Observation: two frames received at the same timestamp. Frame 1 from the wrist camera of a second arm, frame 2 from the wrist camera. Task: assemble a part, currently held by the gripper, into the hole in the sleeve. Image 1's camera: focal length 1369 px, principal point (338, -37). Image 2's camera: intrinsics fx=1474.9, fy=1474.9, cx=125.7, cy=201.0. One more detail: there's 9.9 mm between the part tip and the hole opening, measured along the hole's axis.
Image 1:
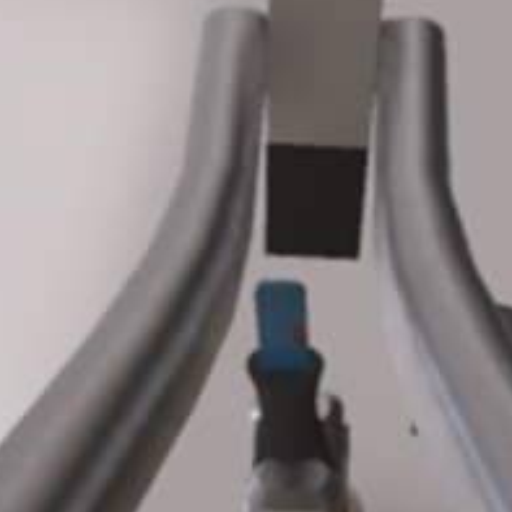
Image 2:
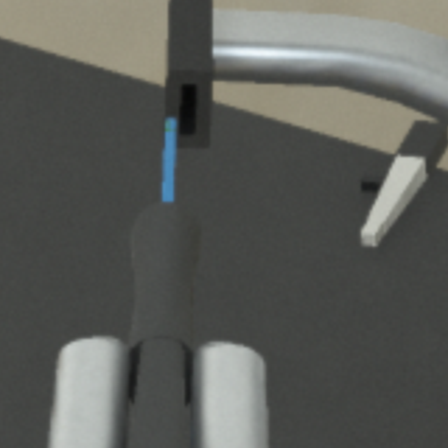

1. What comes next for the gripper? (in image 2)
Tilt the part's rear end 3 degrees to the near side, pivoting on its tip. Move the part 1.7 mm right and 3.2 mm to the far side. Then guide it straight in.
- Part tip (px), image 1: (279, 282)
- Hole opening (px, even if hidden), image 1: (312, 238)
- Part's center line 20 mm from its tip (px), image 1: (286, 388)
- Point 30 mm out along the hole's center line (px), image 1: (303, 405)
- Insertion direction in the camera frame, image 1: [0.05, -0.75, -0.66]
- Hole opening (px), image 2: (188, 110)
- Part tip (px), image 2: (170, 136)
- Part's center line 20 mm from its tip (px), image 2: (164, 278)
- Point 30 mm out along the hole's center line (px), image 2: (185, 299)
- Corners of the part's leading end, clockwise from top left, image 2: (167, 118), (174, 118), (173, 153), (165, 153)
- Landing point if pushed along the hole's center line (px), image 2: (171, 82)
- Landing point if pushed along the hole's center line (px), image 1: (281, 222)
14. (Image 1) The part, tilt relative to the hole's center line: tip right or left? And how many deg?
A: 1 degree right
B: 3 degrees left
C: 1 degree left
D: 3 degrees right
B
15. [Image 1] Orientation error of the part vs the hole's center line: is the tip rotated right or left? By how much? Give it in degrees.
Left, 3 degrees
